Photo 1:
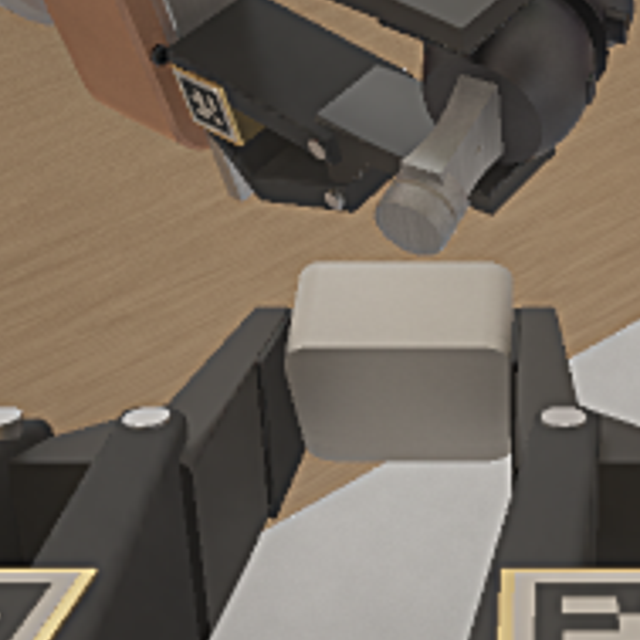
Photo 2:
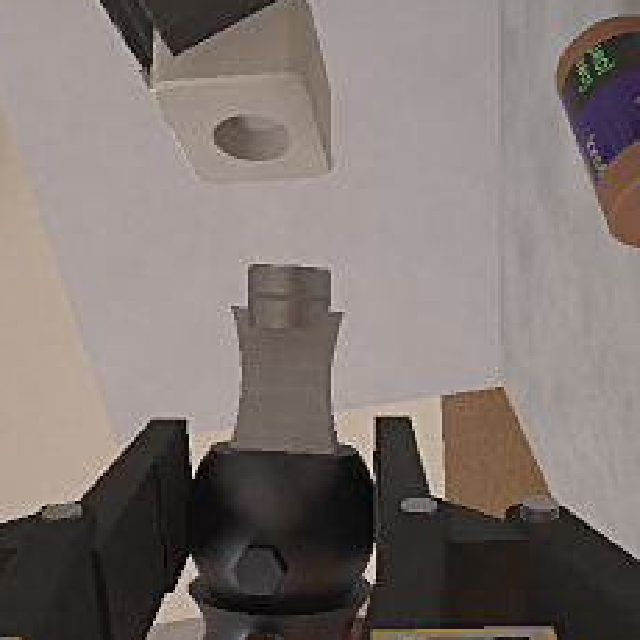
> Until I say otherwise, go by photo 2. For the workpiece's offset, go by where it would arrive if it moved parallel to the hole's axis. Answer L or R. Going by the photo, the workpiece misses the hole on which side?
R

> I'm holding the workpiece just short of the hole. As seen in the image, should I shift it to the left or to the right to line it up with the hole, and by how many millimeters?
To the left, 6.5 mm

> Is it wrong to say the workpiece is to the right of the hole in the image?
No

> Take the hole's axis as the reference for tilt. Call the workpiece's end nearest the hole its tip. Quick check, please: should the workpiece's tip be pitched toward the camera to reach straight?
No

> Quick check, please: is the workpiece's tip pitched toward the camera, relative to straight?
Yes

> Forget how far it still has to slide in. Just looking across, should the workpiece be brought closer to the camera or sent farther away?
farther away
